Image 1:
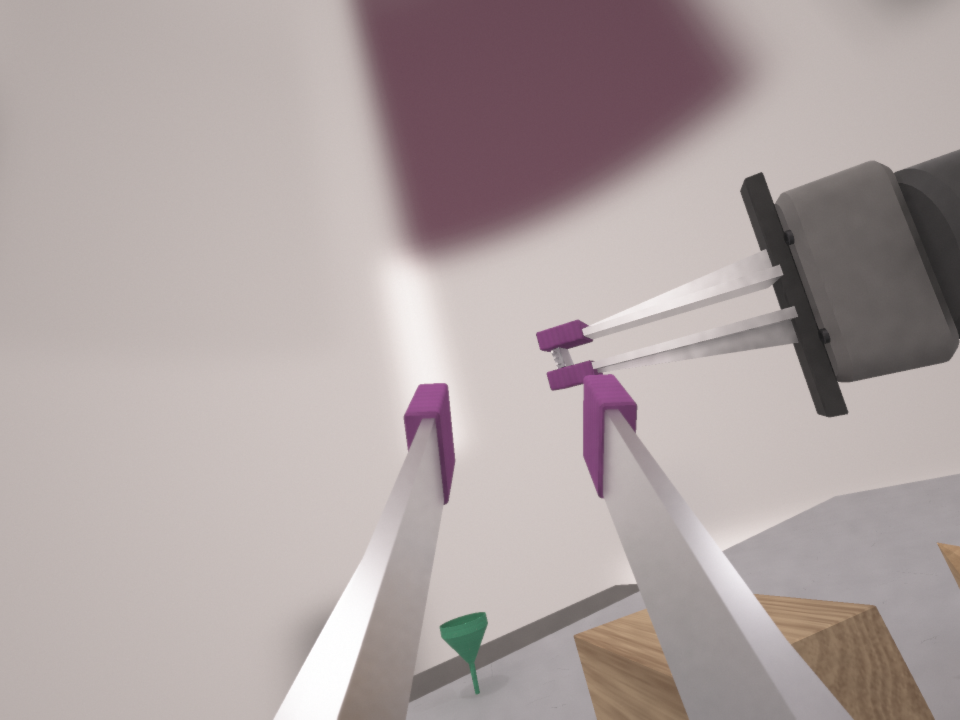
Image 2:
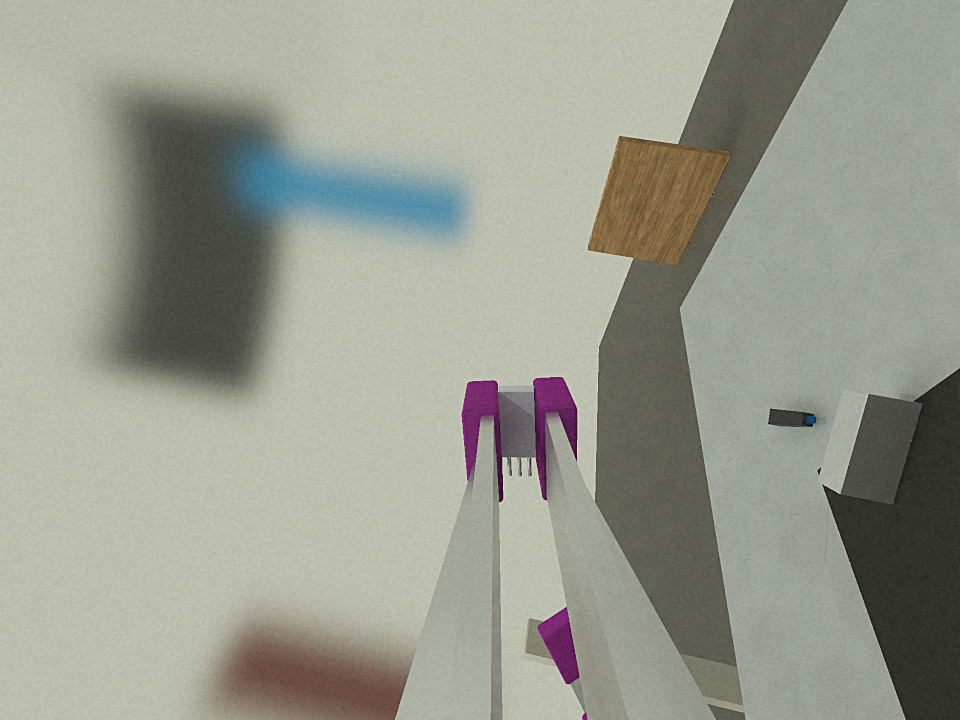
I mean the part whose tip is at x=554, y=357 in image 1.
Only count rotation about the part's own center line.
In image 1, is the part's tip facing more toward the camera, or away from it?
Toward
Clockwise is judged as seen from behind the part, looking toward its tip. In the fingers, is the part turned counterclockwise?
No
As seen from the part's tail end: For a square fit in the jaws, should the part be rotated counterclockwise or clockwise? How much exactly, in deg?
Counterclockwise, 6 degrees
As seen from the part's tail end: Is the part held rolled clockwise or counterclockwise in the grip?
Clockwise
